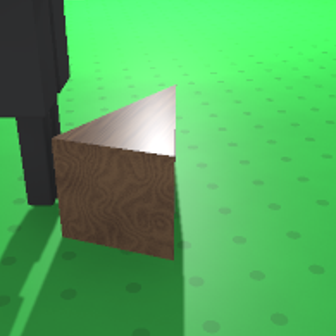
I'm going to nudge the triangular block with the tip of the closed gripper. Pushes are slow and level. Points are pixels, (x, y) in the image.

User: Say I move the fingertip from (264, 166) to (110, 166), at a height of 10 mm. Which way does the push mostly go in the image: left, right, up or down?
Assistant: left

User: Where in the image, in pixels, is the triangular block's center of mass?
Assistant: (138, 171)

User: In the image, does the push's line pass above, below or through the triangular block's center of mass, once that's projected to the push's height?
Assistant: Above it

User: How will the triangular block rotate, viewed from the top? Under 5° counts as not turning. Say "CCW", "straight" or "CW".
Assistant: CCW
